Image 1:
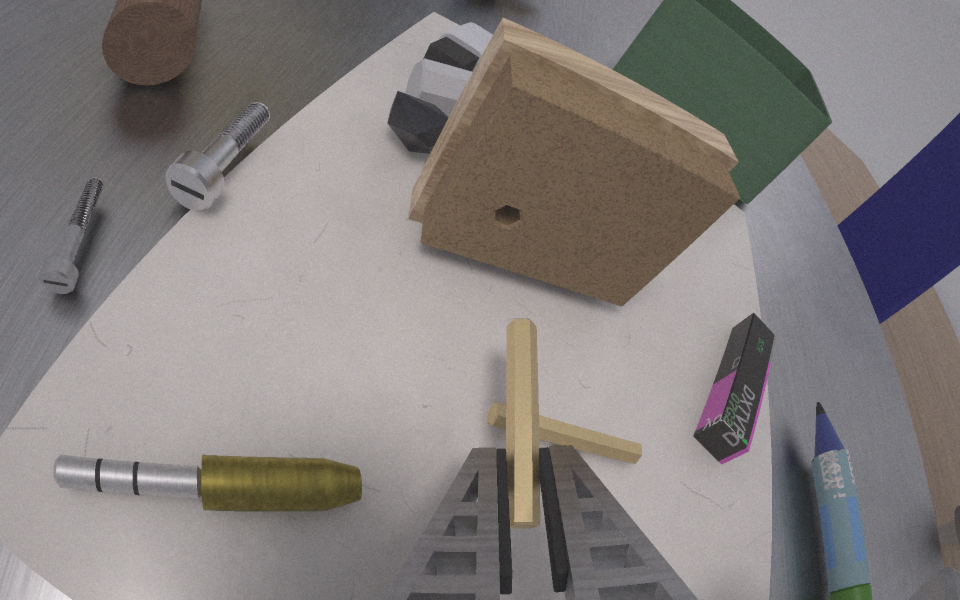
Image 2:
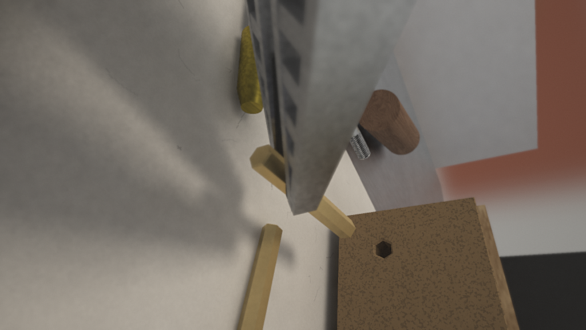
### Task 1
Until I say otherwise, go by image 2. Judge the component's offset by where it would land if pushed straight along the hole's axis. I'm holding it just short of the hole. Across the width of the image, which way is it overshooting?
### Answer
To the left.
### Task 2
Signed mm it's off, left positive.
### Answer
2.8 mm
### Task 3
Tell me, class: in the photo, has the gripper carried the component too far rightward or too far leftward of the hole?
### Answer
It has carried it too far leftward.
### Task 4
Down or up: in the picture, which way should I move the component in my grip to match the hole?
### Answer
up
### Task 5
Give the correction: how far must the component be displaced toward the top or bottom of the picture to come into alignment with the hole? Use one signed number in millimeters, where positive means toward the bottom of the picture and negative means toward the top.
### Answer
-3.7 mm
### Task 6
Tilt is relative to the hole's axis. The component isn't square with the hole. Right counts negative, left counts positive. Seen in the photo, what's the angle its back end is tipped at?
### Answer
3°
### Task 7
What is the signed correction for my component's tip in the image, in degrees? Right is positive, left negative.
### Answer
-3°
